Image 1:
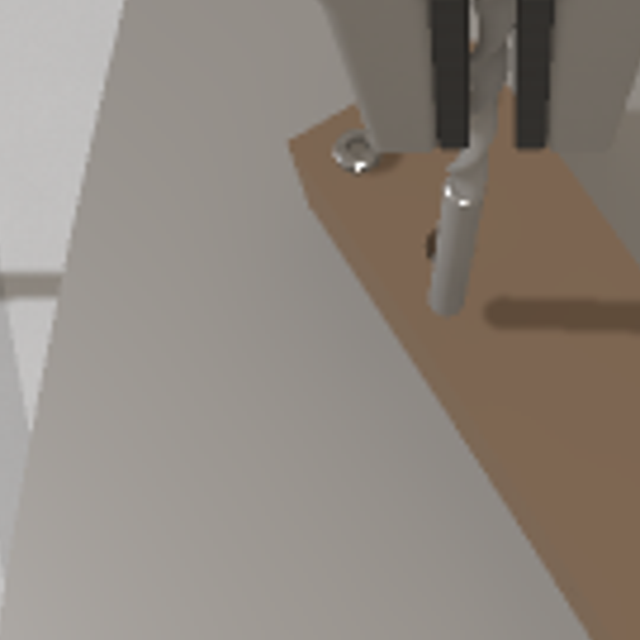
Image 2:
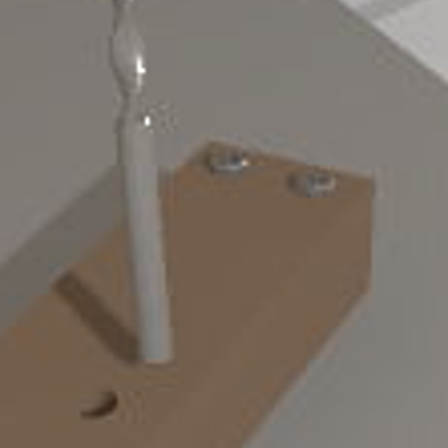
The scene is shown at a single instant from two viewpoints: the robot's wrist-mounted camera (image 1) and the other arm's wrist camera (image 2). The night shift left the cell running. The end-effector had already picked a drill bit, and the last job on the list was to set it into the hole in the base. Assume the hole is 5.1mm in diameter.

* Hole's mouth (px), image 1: [450, 246]
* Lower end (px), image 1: [446, 301]
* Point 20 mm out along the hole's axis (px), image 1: [434, 154]
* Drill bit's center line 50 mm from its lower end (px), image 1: [490, 36]
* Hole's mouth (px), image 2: [92, 402]
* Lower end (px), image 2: [156, 358]
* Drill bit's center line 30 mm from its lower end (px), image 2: [129, 73]
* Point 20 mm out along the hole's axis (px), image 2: [83, 228]
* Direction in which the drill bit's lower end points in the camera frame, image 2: [0.05, 0.87, 0.49]
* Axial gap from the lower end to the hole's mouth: 2.7 mm
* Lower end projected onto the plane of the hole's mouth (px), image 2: [156, 380]
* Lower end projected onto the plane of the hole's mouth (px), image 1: [448, 312]

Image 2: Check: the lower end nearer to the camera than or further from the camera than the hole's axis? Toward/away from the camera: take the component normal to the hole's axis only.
Further

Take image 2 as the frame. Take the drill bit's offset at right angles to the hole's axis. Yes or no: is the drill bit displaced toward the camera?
No

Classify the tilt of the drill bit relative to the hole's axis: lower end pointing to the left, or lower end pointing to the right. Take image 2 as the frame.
Right

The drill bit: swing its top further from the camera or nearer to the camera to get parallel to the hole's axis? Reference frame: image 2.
Nearer

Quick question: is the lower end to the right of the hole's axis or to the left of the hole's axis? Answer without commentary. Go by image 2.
Right

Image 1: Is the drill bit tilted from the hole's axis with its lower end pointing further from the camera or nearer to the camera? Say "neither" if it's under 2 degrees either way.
neither

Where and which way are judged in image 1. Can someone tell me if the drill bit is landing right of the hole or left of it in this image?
It's landing left of it.
